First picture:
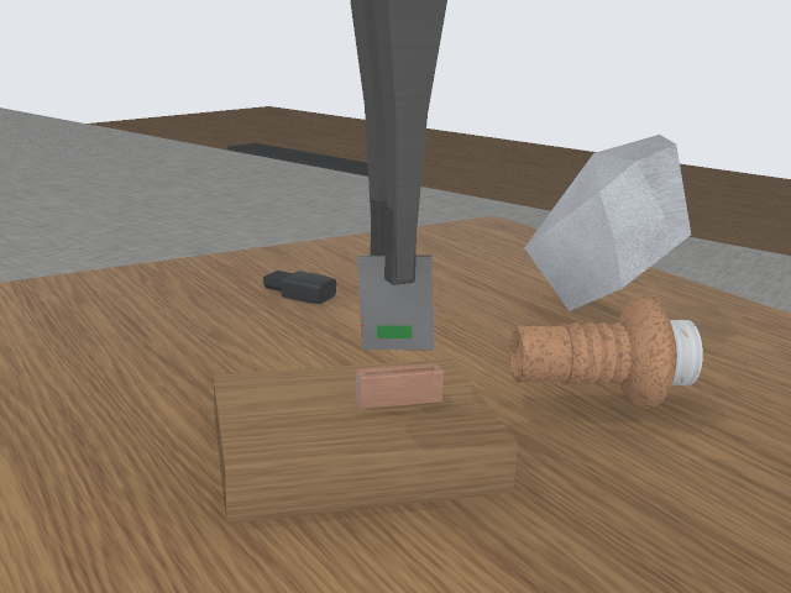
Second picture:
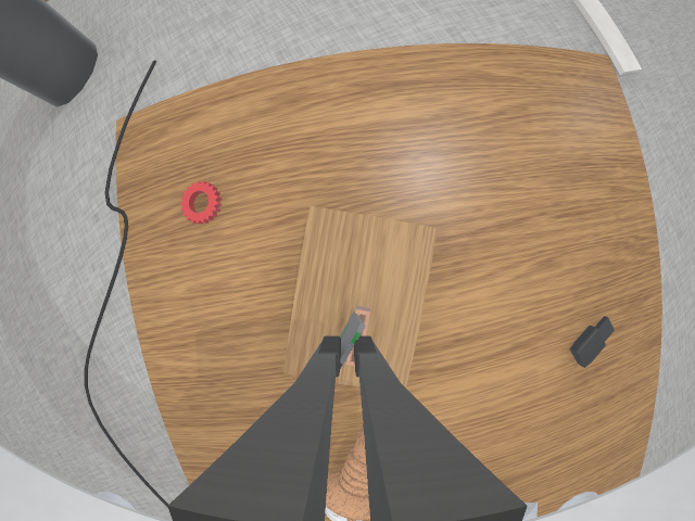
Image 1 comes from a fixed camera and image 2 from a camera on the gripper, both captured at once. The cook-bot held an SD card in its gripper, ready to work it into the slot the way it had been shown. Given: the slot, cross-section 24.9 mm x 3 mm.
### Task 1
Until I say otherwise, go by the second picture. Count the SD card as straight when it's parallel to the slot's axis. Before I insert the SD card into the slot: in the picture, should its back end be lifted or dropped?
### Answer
Dropped
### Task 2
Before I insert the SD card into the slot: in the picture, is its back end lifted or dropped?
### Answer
Lifted
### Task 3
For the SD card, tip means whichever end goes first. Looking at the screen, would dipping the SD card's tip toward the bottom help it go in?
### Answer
No
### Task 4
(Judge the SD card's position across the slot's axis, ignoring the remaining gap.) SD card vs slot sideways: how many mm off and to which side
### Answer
7.4 mm, left
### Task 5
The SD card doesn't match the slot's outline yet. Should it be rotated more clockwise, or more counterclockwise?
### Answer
It should be rotated more counterclockwise.
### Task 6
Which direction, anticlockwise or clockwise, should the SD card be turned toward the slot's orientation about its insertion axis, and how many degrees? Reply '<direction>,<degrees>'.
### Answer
anticlockwise,19.8
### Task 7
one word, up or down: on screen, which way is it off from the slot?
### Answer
up
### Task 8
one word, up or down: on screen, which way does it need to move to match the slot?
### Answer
down
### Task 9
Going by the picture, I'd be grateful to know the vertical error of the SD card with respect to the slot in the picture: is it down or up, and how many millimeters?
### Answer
Up, 4.8 mm
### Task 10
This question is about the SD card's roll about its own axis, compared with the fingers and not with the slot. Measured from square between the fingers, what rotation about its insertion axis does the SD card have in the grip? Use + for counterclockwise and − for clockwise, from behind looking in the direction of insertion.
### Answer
-29.4°
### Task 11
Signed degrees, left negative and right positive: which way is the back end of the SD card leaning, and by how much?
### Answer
+4.6°
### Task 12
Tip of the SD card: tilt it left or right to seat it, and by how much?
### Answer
Right by 4.6°
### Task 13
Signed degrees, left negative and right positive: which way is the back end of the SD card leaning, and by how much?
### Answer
+4.6°
